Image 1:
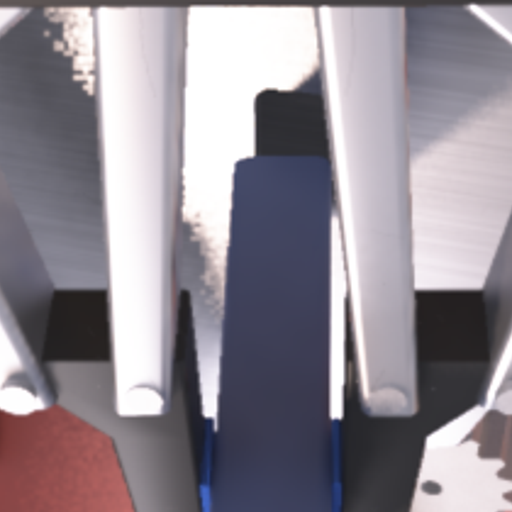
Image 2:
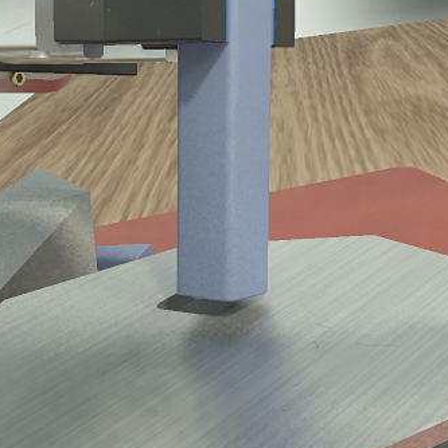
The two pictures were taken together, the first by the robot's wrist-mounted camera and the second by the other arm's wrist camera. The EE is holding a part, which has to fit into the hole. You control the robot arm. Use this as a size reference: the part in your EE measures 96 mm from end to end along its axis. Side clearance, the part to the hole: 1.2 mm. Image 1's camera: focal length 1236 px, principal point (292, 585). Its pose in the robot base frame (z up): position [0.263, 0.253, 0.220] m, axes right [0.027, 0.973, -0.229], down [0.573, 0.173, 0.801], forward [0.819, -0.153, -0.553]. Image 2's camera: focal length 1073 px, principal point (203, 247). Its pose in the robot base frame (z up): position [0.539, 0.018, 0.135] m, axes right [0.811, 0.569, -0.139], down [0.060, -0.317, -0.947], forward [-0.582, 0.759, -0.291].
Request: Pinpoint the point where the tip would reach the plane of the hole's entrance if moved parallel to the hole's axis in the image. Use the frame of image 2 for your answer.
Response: (224, 306)

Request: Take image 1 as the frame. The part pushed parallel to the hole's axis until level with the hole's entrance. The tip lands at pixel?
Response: (287, 183)

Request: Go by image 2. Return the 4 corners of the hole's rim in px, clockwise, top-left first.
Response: (150, 307), (197, 281), (258, 288), (212, 316)

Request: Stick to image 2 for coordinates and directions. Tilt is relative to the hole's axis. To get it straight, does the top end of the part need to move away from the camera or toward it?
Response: Toward

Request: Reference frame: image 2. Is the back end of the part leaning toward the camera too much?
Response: No

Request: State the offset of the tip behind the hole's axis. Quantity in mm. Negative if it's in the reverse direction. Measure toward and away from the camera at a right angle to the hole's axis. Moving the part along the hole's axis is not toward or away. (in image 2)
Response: -8

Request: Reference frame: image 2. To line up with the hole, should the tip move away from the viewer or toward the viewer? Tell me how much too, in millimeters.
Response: 8 mm away

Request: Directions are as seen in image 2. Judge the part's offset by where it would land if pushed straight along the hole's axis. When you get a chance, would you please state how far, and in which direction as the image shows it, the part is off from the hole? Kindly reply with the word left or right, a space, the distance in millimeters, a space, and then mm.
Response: right 4 mm

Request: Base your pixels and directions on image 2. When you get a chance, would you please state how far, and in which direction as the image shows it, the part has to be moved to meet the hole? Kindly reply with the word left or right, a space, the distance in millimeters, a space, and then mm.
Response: left 4 mm

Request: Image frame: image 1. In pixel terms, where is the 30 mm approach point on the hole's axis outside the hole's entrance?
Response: (264, 262)

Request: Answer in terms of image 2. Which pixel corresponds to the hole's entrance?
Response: (204, 297)

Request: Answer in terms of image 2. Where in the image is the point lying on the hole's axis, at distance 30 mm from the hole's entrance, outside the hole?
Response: (186, 178)

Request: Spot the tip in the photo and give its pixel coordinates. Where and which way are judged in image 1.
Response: (282, 195)

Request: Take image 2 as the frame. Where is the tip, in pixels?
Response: (222, 293)

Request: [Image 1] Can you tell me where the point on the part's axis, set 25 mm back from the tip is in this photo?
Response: (279, 298)

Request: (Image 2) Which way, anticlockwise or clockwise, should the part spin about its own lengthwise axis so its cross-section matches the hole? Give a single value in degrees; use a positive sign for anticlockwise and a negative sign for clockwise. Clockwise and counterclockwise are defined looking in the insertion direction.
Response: -1

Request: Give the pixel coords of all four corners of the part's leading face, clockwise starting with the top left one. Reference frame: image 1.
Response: (234, 157), (328, 157), (327, 231), (239, 231)

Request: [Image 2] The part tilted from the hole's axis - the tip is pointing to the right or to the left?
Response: left

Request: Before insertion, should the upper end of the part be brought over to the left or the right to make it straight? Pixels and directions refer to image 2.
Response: left

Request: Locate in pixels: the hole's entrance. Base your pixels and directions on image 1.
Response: (308, 143)

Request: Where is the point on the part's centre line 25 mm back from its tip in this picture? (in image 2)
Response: (223, 187)

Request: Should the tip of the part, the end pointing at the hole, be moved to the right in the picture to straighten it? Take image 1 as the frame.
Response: Yes

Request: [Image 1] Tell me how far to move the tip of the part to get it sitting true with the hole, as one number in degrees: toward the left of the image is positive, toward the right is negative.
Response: -12°
